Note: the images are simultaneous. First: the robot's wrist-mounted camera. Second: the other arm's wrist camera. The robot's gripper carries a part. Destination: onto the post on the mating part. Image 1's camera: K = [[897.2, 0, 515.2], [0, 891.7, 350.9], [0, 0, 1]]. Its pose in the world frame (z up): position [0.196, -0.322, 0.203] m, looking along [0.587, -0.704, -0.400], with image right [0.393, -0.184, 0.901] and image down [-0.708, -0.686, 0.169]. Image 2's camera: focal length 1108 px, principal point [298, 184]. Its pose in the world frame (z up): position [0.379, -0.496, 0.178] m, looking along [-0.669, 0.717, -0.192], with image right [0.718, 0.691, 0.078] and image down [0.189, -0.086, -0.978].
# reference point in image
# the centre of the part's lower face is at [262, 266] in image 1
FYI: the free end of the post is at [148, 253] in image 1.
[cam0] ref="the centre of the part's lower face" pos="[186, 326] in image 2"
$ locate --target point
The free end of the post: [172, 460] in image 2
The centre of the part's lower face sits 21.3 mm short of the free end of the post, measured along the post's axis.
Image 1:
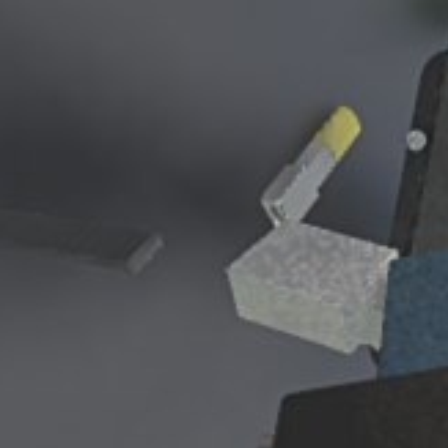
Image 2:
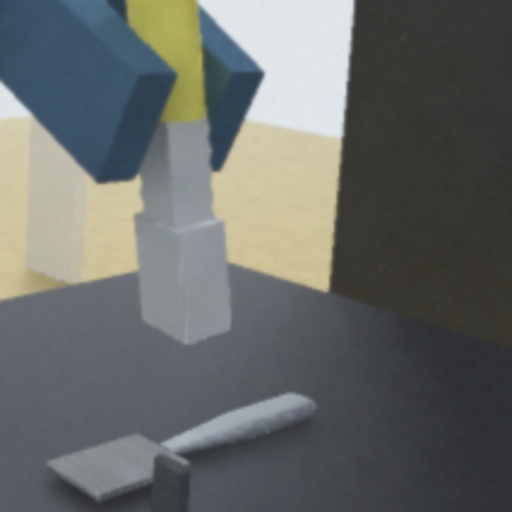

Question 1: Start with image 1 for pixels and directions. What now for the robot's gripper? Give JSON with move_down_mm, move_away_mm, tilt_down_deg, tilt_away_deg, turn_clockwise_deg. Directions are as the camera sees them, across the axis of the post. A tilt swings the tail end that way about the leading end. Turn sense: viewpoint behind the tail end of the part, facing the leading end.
{"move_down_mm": 0.8, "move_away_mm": 1.0, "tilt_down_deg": -7, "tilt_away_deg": -5, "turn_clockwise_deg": -8}
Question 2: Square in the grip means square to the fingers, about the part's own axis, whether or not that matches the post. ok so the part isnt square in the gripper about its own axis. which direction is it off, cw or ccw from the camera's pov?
cw
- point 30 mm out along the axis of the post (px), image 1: [320, 282]
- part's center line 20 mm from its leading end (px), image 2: [176, 198]
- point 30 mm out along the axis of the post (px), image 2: [184, 271]
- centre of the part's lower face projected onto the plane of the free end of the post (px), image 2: [178, 458]
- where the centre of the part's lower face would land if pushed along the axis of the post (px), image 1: [143, 247]
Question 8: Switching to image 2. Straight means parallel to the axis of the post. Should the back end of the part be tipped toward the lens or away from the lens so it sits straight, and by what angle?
Away from the lens, 4.1°
